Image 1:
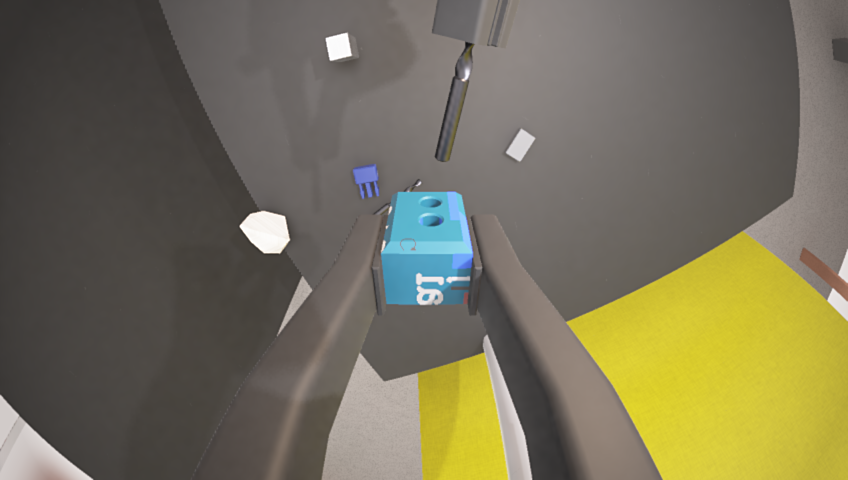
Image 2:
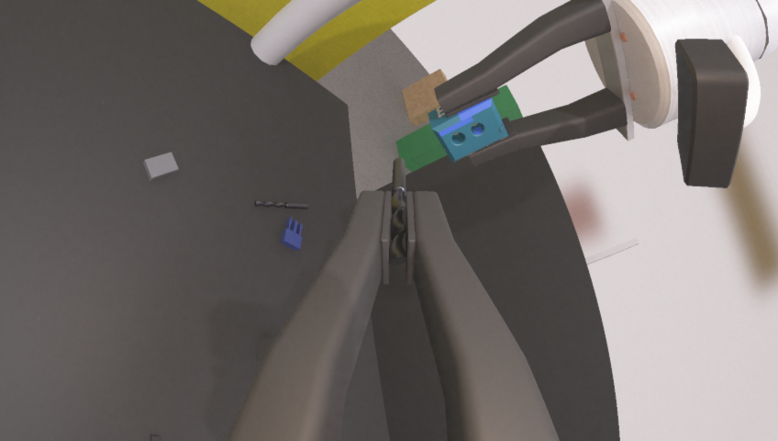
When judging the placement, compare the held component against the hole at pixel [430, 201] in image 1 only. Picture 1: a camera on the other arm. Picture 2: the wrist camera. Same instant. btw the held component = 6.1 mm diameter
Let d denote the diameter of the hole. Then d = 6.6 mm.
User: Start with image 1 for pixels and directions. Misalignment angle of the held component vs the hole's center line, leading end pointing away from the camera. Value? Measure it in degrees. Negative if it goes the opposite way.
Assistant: 4
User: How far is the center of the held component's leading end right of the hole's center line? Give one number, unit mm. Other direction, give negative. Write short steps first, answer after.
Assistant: Leading end at (441, 159), hole at (430, 201)
Gap along the axis ≈ 2.4 mm
Pushed straight in, it lands at (441, 164)
Its miss has a component of 10.3 px right
Scale that way ≈ 2.8 px/mm
Offset = 10.3 / 2.8 = 3.7 mm
Final answer: 3.7
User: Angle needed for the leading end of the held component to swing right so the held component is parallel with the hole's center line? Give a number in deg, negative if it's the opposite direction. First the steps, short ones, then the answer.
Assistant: Leading end at (441, 159)
30 mm back along its center line: (459, 87)
If it were straight, that would be at (443, 84)
The difference has a component of 15.8 px right
At about 2.75 px/mm, that's 15.8 / 2.75 = 5.7 mm
Its back end leans asin(5.7 / 30) = 11° that way, so its leading end points left
Final answer: 11
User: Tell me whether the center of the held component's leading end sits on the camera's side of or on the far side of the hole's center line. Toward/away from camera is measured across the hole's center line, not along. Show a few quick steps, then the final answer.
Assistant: Image 1: leading end at (441, 159), hole at (430, 201)
Image 2: leading end at (399, 162), hole at (458, 139)
Let g be the gap along the axis, d the offset away from image 1's camera, and s the offset to the right in image 1
s ≈ 3.7 mm
In image 1 it looks 17.1 mm out along the axis: 0.88 g + 0.47 d - 0.01 s = 17.1
In image 2 it looks -32.0 mm across the axis (right is positive): -1.0 d - 0.09 s = -32.0
Solving: g = 2.6 mm, d = 31.7 mm
Final answer: Far side
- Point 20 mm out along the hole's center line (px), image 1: (430, 141)
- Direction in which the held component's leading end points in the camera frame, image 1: [-0.19, 0.77, 0.61]
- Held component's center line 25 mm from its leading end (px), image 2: (398, 184)
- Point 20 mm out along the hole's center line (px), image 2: (466, 161)
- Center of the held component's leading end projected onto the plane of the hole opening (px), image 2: (399, 160)
